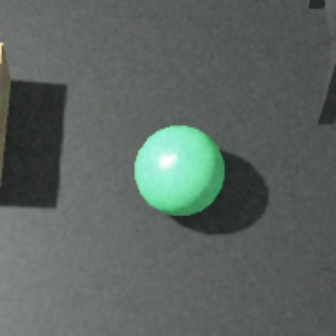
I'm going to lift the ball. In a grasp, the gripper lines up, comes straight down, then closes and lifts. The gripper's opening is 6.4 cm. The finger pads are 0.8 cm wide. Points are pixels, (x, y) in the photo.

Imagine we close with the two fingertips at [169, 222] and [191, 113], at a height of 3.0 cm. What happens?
It's held firmly, and lifts cleanly.
